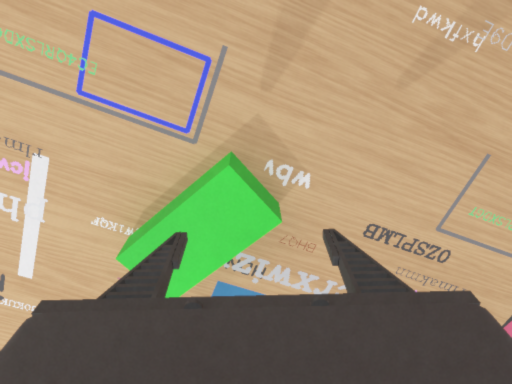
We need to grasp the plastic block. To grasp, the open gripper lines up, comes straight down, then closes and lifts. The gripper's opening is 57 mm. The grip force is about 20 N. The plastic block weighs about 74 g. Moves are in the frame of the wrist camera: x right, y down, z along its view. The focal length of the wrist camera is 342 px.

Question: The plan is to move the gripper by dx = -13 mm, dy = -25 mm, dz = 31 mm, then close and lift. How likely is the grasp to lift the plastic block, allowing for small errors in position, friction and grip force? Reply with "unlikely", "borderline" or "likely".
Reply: unlikely
